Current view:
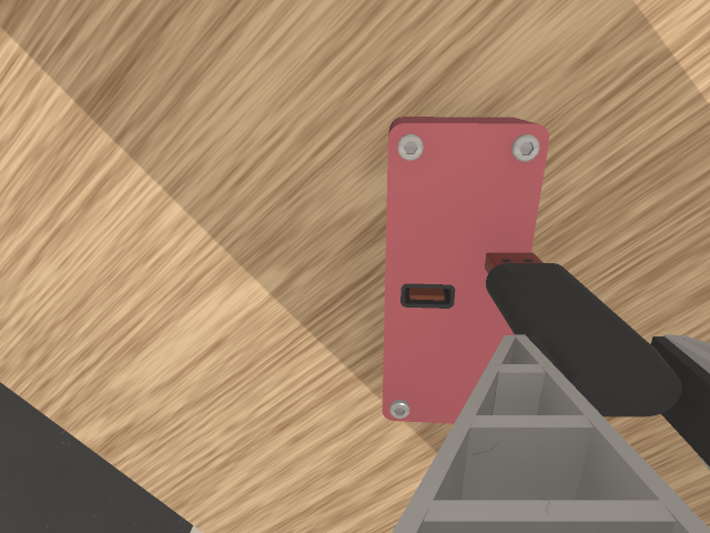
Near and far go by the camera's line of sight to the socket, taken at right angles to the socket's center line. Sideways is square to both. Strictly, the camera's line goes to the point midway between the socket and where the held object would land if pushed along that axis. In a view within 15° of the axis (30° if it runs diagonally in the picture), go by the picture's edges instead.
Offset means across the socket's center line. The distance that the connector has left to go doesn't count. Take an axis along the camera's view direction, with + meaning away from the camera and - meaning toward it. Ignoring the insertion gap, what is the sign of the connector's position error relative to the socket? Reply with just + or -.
-

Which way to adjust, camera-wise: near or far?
Far.

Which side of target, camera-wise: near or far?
Near.

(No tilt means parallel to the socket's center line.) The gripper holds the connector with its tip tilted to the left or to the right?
The tip is tilted to the left.

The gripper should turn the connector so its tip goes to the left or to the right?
So the tip goes to the right.

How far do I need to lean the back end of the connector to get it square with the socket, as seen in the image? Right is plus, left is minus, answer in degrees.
-4°

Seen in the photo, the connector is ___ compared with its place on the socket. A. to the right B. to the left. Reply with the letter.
A

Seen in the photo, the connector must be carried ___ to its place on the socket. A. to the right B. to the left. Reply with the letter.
B

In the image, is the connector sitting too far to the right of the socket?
Yes
